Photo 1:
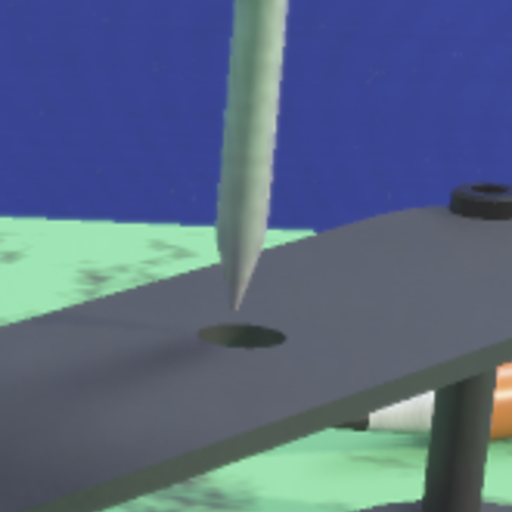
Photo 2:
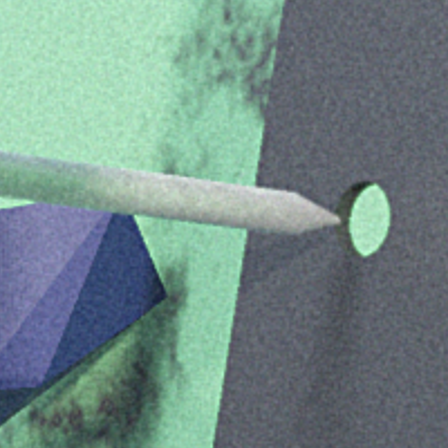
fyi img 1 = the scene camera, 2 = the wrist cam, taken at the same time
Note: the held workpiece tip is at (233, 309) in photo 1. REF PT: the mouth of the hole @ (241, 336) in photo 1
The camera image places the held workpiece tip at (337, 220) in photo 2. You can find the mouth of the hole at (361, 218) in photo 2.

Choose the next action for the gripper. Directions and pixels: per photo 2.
It's lined up and straight, so slide it straight in.
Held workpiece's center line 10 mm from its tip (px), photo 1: (245, 172)
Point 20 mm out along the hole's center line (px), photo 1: (266, 59)
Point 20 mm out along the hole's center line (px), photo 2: (175, 190)
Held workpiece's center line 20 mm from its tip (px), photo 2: (151, 194)
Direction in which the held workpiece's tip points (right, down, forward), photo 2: [0.87, 0.13, 0.48]
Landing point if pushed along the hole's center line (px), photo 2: (355, 223)
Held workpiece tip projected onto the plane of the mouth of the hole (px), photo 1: (231, 335)
